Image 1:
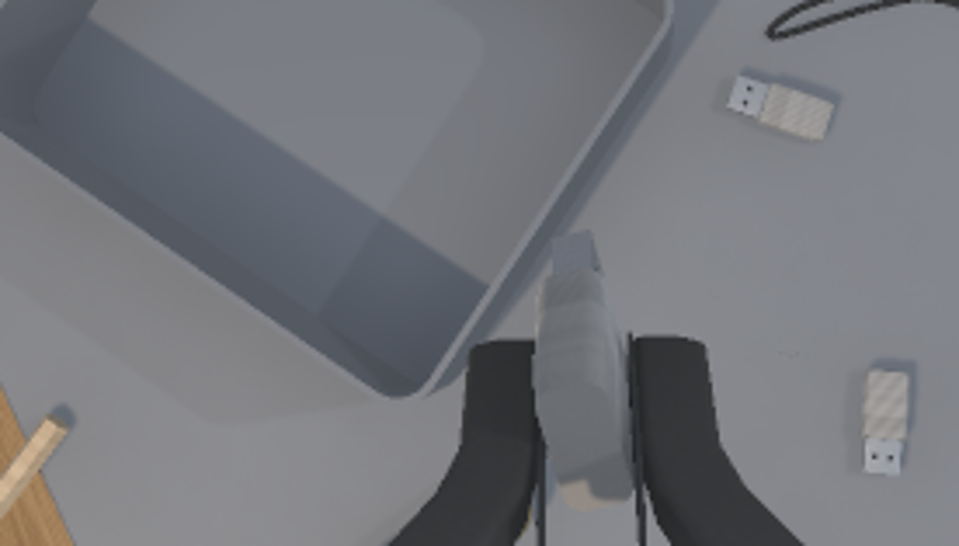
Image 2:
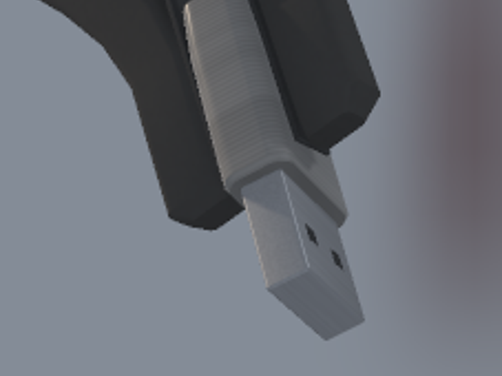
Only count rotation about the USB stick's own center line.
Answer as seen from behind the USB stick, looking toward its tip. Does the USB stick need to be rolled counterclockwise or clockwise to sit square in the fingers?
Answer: Clockwise
